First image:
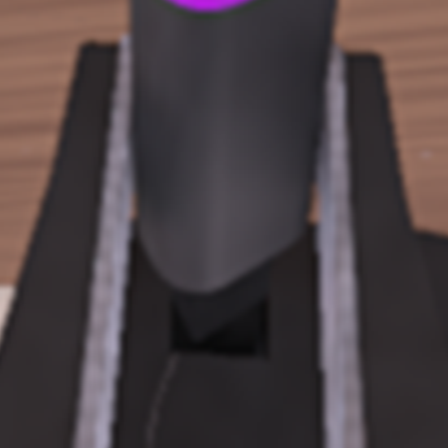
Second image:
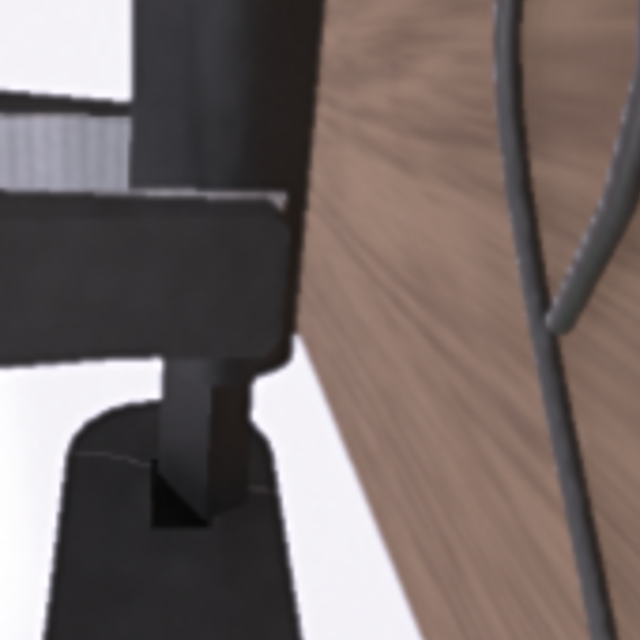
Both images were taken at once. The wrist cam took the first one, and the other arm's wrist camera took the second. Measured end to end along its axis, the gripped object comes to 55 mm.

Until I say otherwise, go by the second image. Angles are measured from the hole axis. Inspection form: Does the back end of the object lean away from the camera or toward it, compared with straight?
The back end leans 2.3° away from the camera.

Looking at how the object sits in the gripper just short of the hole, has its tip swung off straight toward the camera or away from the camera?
Its tip has swung 2.3° toward the camera.

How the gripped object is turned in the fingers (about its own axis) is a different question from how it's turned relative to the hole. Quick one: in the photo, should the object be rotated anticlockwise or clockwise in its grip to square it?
It should be rotated clockwise in its grip.

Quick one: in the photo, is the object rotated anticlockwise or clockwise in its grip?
It's rotated anticlockwise in its grip.

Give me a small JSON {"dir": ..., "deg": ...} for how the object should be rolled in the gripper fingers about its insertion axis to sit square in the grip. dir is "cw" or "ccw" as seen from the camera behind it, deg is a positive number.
{"dir": "cw", "deg": 31.5}

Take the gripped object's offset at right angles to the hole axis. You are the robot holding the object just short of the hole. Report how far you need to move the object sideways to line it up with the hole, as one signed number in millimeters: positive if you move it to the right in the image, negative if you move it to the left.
-1.1 mm

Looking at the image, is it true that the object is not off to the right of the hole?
No

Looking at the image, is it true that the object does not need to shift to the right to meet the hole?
Yes

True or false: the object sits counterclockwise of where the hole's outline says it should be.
True.

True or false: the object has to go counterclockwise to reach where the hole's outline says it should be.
False.
